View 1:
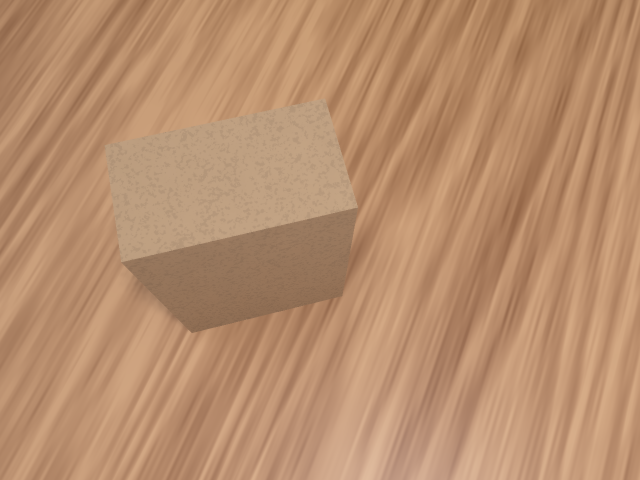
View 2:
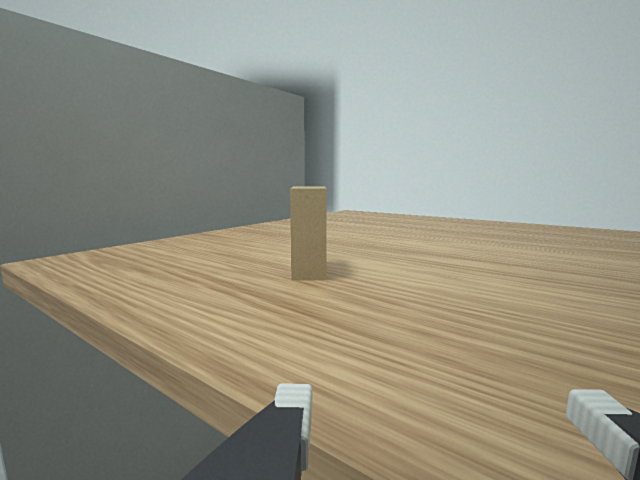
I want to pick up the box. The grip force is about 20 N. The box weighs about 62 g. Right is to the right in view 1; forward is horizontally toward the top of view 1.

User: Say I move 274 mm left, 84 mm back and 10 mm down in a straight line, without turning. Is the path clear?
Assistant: No
